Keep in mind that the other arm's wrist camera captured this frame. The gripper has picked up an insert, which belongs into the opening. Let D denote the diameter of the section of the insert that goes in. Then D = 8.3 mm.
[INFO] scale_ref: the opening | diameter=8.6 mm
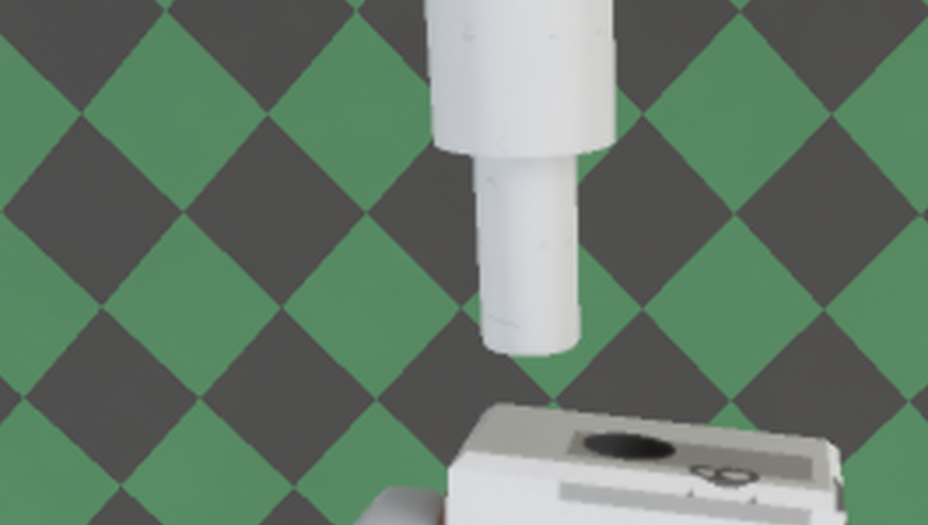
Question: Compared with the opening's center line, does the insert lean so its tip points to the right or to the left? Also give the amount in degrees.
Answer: 5 degrees right

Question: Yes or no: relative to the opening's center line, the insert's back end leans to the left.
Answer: yes

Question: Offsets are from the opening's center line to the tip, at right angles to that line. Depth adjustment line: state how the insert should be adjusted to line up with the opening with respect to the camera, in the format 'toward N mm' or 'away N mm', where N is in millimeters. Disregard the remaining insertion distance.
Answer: away 5 mm

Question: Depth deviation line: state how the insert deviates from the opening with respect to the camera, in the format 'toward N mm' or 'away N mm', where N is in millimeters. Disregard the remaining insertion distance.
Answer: toward 5 mm

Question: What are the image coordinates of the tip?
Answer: (531, 342)

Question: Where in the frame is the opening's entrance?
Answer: (629, 446)

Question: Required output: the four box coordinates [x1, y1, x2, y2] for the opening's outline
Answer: [582, 432, 675, 460]

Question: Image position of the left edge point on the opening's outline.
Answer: (582, 442)

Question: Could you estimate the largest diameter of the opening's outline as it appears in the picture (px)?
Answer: 94

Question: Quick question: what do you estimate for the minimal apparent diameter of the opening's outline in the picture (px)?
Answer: 27

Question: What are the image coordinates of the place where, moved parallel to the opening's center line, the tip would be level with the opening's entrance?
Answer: (524, 454)

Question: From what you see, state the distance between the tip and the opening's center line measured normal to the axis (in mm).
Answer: 11
